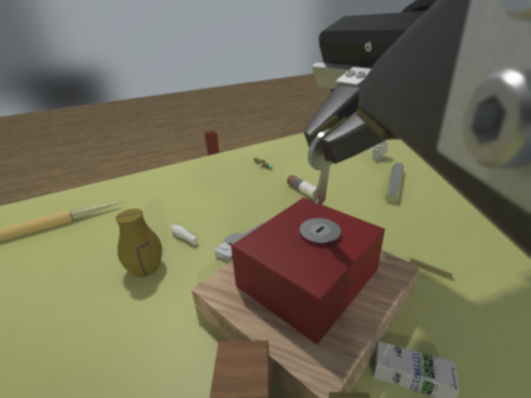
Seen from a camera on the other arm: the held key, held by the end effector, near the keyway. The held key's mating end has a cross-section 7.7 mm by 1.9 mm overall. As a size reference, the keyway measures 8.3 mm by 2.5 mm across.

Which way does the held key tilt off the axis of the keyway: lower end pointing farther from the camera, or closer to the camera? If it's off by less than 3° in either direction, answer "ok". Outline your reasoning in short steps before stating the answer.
If it were straight, the held key would be seen about 59° from end-on
It's seen about 47° from end-on
Its tail end leans 59 - 47 = 12° closer to the camera, so its lower end points farther from the camera
So: Farther
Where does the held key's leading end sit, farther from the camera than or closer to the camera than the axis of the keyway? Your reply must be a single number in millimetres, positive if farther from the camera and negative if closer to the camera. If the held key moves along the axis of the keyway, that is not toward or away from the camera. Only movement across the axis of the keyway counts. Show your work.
Lower end at [319, 204], keyway at [320, 229]
Gap along the axis ≈ 21.0 mm
Pushed straight in, it lands at [318, 231]
Its miss has a component of 1.6 px closer to the camera
Scale that way ≈ 0.87 px/mm
Offset = 1.6 / 0.87 = 1.8 mm
So: -1.8
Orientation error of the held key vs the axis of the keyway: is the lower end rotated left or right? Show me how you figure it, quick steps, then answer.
Lower end at [319, 204]
30 mm back along its center line: [323, 167]
If it were straight, that would be at [321, 161]
The difference has a component of 2.5 px right
At about 1.73 px/mm, that's 2.5 / 1.73 = 1.4 mm
Its tail end leans asin(1.4 / 30) = 3° that way, so its lower end points left
So: Left
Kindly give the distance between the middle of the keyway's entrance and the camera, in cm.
21.0 cm
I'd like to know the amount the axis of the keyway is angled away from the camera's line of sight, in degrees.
54°
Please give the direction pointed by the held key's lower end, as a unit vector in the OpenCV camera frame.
[0.03, 0.75, 0.66]
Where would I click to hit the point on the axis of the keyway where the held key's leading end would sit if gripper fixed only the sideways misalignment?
[321, 203]
